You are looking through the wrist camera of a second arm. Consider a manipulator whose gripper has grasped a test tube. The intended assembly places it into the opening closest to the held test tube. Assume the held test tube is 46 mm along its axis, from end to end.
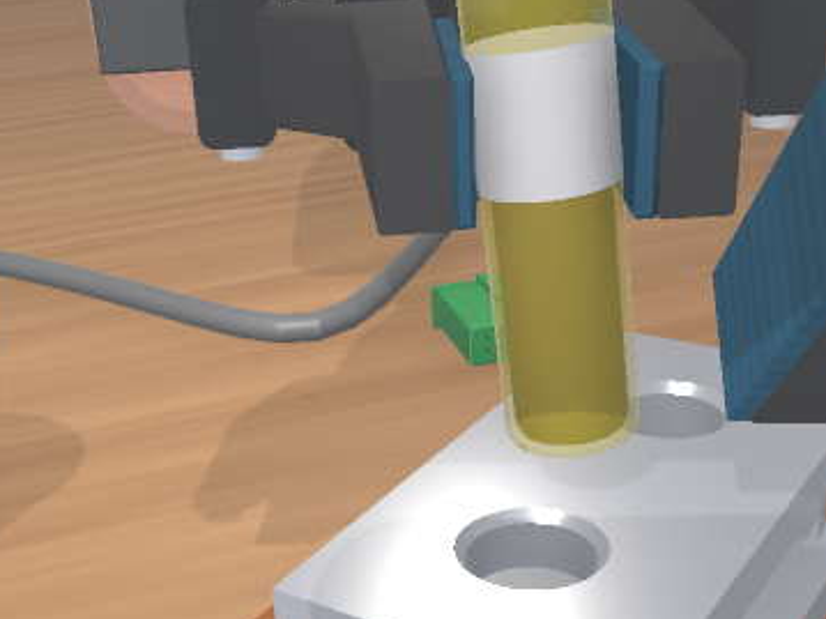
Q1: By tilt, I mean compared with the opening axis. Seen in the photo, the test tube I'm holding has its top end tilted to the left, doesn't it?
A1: Yes
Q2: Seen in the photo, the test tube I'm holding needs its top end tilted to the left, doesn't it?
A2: No
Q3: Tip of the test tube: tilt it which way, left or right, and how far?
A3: 6° to the left
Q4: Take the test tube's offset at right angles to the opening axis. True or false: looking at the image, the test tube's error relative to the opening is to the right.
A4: True
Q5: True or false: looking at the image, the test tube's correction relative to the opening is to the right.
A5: False
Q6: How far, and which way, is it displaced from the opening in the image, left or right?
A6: 3.6 mm right
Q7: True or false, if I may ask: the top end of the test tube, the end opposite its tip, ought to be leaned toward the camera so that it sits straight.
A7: True
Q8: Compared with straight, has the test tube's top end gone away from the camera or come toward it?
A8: Away
